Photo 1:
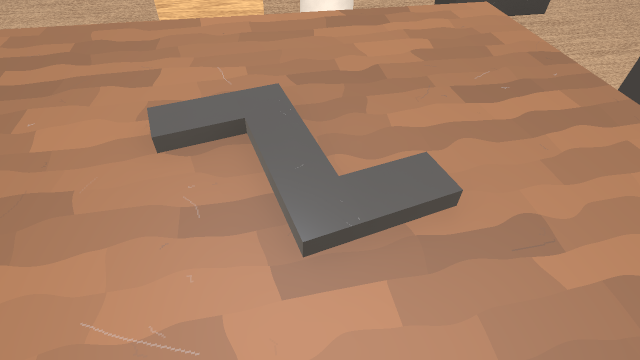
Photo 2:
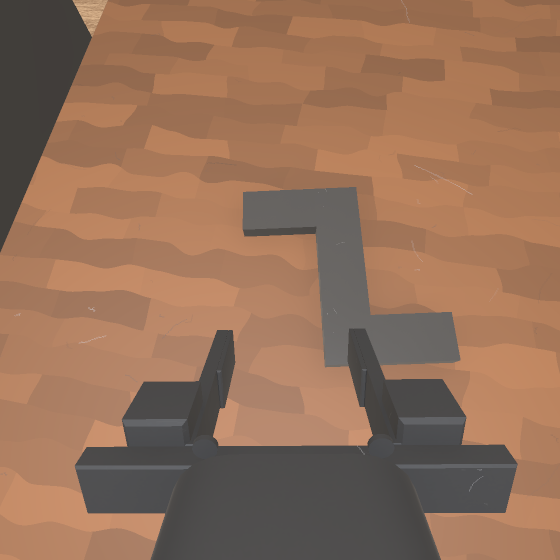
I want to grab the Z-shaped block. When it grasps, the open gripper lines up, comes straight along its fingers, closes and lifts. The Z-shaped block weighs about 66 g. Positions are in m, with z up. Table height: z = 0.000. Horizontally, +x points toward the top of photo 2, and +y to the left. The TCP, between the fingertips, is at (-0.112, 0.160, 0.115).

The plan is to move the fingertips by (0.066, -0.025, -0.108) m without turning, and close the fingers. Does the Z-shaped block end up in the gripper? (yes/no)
no

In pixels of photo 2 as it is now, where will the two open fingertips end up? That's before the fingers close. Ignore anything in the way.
(298, 274) and (357, 273)

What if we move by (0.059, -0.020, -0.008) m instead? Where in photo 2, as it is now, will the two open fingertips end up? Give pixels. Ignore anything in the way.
(290, 205) and (385, 203)

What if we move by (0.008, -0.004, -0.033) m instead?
(255, 341) and (345, 340)

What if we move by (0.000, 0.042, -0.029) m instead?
(145, 359) and (238, 358)

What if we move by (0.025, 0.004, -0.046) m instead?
(242, 310) and (323, 308)

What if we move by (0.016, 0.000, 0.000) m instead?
(236, 301) and (345, 299)

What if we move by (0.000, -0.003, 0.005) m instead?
(239, 342) and (357, 341)

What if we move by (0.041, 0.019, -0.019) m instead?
(198, 258) and (290, 257)
